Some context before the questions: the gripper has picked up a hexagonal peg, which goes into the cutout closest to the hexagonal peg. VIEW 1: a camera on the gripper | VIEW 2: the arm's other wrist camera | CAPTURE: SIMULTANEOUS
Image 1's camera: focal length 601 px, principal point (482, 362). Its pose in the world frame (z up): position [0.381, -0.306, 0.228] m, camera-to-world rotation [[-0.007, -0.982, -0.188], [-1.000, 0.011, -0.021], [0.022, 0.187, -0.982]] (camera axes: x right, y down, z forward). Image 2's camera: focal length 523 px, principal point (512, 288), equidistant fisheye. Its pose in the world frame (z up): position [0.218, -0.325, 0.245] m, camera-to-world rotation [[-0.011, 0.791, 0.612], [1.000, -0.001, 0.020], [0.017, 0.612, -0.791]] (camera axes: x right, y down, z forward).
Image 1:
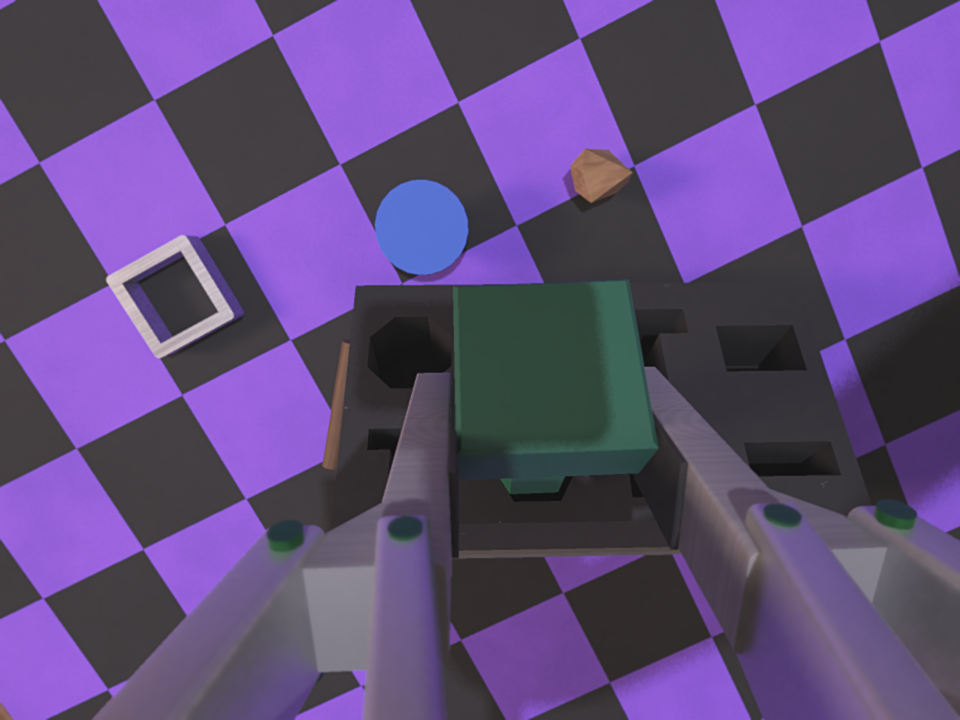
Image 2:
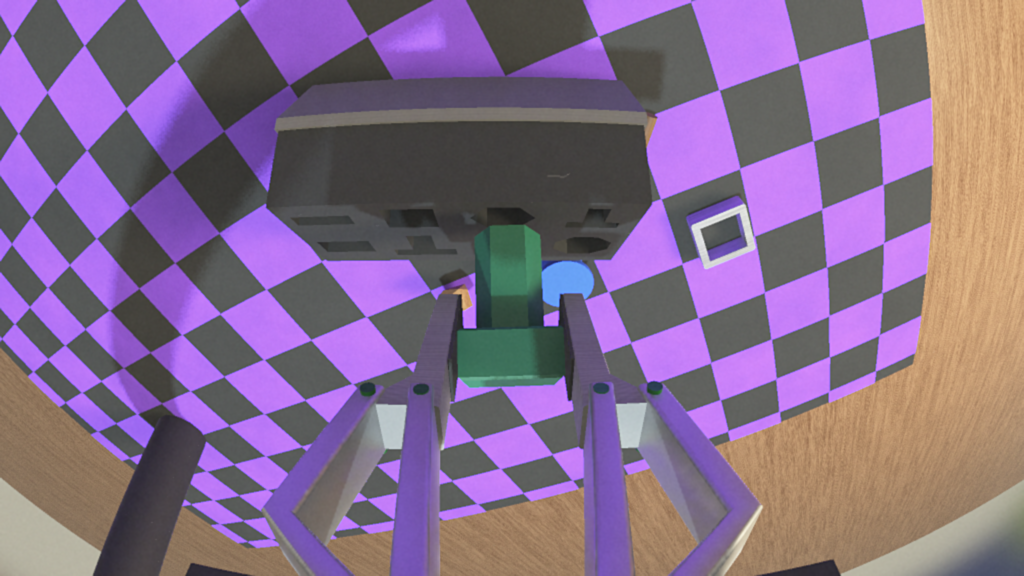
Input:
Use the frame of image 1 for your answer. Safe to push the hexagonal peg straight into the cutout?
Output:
No. Swing the hexagonal peg's tail end 3° away from the camera, pivoting on its tip. Move the hexagonal peg 2 mm right. Then push it straight in.
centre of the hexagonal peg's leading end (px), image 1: (530, 452)
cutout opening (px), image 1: (535, 462)
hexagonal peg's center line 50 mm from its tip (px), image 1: (546, 374)
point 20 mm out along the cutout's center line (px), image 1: (542, 435)
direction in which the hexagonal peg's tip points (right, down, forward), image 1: [0.01, 0.44, 0.90]
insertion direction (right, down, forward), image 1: [-0.01, 0.49, 0.87]
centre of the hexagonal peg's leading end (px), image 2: (507, 235)
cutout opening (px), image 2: (502, 217)
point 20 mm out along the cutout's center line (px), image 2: (502, 267)
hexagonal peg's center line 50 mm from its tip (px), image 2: (511, 364)
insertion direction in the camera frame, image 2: [-0.01, -0.98, 0.21]
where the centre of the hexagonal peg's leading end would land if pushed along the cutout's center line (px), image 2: (507, 218)
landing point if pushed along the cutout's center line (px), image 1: (528, 462)
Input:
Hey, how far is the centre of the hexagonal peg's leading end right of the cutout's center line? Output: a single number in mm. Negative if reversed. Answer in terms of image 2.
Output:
2
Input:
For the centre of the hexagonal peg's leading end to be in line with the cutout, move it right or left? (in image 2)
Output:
left
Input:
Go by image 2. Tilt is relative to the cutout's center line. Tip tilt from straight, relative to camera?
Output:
3° away from the camera.
